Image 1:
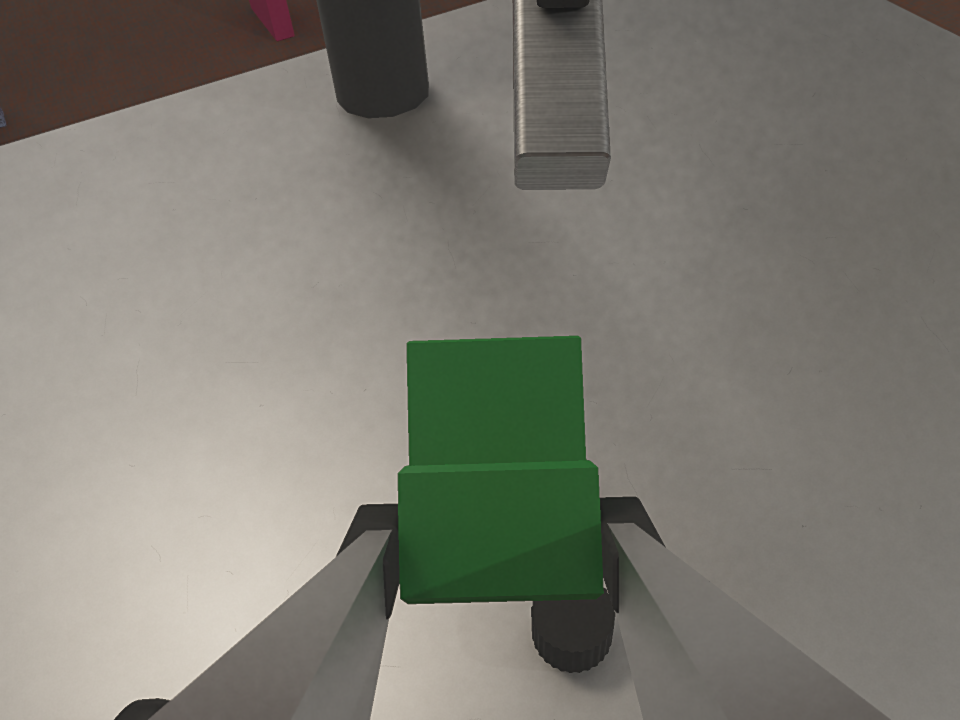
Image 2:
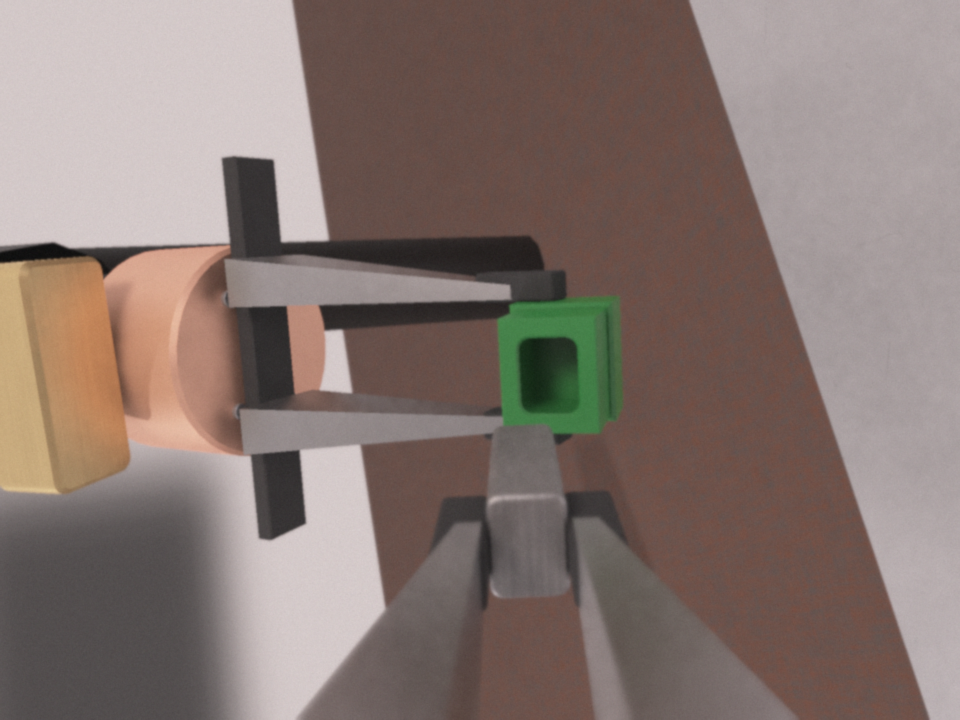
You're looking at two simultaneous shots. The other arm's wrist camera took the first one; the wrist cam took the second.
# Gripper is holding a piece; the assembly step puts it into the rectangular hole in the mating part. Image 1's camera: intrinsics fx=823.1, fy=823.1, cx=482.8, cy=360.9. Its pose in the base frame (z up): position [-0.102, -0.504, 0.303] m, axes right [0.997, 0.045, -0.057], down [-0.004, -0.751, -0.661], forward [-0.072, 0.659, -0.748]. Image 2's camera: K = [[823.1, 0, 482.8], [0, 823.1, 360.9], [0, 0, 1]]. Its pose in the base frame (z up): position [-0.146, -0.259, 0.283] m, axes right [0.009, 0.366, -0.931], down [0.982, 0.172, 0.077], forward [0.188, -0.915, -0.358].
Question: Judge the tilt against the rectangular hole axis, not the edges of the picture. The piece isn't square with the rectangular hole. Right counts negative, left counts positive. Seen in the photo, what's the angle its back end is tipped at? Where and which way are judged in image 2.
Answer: -13°

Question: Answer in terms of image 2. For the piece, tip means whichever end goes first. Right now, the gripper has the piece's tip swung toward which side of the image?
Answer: Left

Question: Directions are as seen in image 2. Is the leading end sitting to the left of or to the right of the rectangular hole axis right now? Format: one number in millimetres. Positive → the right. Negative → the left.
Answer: 0.5

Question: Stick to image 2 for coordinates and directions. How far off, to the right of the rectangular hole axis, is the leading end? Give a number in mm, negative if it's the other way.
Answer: 0.5

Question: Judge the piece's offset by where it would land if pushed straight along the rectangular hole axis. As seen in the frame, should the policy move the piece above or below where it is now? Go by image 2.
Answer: Above

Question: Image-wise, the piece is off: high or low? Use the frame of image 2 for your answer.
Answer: Low

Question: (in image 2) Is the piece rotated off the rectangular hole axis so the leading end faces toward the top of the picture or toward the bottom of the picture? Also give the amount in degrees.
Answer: up, 1°

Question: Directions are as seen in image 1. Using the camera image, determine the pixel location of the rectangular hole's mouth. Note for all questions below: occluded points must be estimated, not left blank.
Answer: (493, 346)

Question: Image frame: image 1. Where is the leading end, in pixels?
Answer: (561, 173)

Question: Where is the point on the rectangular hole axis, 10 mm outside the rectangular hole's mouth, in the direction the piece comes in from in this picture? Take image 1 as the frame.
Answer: (491, 283)

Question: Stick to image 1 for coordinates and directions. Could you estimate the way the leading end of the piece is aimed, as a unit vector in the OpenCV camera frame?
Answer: [0.00, 0.95, -0.31]

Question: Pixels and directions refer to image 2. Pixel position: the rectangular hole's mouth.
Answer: (548, 376)

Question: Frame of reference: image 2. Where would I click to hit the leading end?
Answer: (524, 463)

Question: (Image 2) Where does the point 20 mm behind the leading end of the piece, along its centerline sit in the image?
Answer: (525, 499)

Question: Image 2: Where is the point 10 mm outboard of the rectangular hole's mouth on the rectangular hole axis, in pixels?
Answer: (539, 384)

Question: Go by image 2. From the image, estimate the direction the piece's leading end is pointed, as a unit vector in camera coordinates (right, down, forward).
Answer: [0.03, -0.17, 0.98]

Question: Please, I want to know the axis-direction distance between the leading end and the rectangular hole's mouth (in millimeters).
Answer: 27.5 mm

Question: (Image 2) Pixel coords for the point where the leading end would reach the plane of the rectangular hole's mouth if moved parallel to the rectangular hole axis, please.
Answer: (550, 429)

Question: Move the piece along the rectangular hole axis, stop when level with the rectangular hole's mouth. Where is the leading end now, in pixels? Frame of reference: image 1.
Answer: (568, 343)

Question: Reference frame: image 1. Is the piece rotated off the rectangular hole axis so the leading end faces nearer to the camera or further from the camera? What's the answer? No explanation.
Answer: nearer
